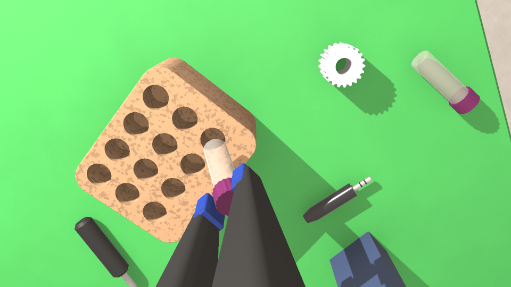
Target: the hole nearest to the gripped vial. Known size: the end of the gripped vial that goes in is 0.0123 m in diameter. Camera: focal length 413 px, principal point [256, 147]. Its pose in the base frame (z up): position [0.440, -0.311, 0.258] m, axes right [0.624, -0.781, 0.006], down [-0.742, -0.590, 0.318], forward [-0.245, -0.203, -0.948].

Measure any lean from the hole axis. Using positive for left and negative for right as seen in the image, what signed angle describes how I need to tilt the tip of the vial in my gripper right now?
-19°
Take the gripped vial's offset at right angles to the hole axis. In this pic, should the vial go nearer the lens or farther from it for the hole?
Nearer
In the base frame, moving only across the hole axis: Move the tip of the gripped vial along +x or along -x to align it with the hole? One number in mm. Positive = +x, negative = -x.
1
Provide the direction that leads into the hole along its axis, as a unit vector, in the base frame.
[0.00, 0.00, -1.00]
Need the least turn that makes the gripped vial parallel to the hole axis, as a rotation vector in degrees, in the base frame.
[-21, 3, 0]
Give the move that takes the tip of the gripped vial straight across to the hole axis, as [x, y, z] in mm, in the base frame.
[0.6, 2.6, 0.0]
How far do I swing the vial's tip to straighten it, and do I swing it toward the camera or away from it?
11°, away from the camera
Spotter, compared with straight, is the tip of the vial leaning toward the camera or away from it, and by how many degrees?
Toward the camera, 11°
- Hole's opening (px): [212, 139]
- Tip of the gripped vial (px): [214, 147]
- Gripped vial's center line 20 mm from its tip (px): [222, 170]
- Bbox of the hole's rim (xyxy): [200, 127, 225, 151]
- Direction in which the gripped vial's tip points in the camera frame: [-0.26, -0.55, 0.80]
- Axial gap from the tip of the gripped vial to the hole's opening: 7 mm
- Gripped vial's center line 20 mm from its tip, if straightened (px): [211, 161]
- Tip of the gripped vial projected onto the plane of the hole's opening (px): [216, 143]
